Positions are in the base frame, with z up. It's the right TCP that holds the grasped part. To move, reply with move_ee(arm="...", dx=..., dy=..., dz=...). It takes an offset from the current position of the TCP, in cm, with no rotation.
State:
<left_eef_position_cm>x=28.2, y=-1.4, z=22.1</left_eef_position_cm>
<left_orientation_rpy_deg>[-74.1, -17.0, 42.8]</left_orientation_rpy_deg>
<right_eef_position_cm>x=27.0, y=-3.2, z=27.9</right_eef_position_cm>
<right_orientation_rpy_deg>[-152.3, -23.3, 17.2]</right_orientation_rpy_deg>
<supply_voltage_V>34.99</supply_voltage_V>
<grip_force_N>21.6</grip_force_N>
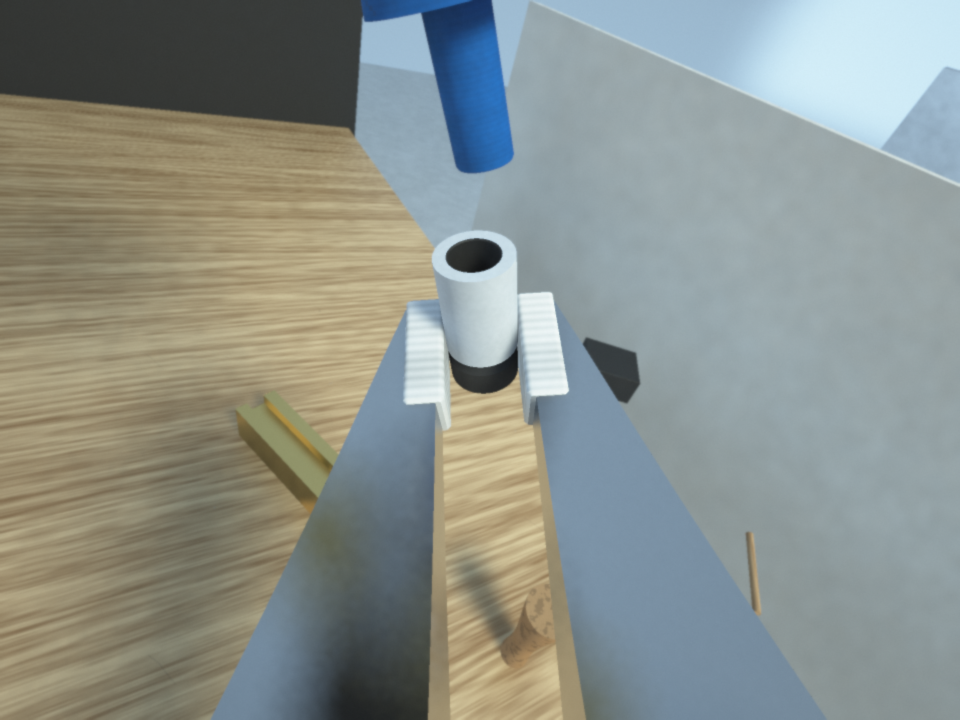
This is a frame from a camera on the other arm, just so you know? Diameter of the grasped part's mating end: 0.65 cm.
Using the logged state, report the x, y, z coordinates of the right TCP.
x=27.0, y=-3.2, z=27.9
